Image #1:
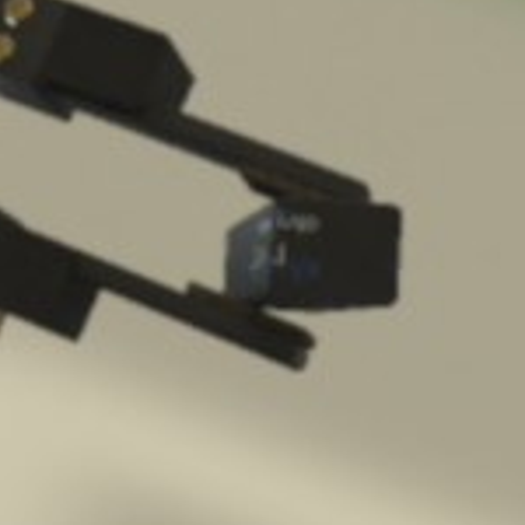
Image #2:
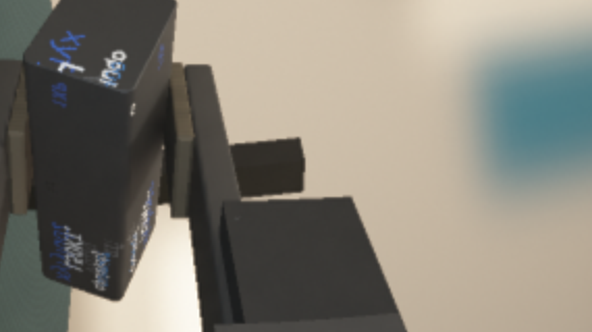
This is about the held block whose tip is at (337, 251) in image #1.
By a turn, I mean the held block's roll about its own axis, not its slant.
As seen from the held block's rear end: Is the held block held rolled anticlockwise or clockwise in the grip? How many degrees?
clockwise, 21°
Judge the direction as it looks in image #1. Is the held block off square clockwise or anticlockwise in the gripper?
anticlockwise
